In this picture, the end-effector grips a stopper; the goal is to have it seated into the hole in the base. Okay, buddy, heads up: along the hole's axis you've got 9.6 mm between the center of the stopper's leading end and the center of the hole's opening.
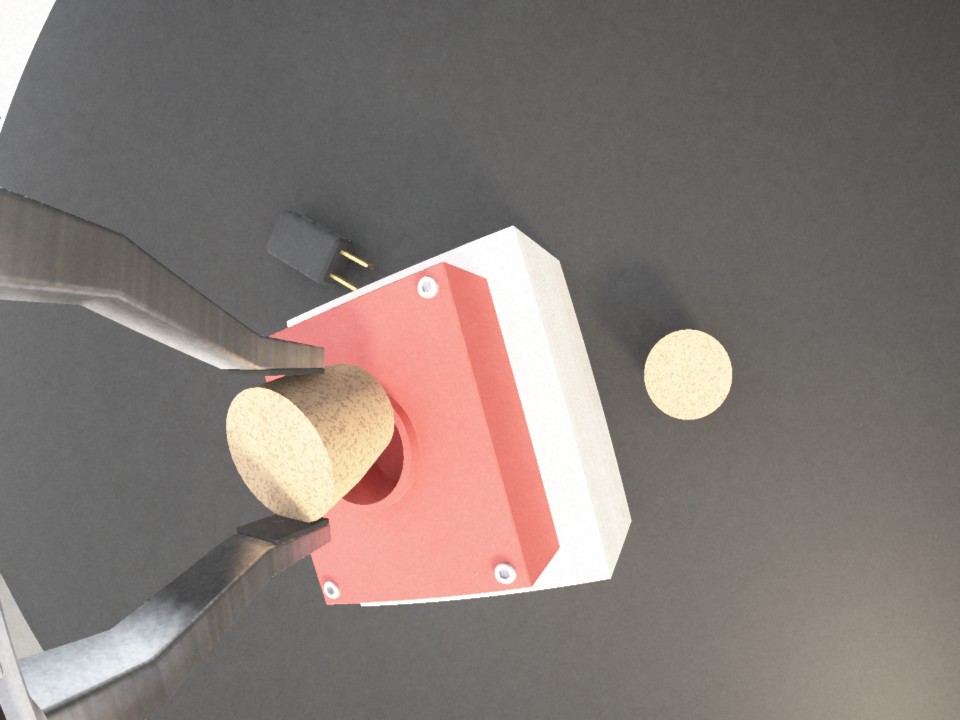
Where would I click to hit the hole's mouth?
(355, 450)
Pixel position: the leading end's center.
(352, 411)
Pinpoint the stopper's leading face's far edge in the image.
(318, 417)
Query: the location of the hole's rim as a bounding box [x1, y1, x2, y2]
[313, 395, 403, 505]
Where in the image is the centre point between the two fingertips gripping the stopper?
(305, 445)
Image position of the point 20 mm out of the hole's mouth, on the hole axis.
(309, 462)
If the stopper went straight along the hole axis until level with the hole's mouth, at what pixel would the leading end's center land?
(372, 408)
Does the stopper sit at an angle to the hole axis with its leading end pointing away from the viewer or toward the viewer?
Toward
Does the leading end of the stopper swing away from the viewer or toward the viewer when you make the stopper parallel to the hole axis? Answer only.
Away
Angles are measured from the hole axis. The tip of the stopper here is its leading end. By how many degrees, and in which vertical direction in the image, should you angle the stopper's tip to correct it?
15° down
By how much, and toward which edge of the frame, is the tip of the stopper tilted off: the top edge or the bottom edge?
15° toward the top edge
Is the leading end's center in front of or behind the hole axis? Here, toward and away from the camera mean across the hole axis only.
In front
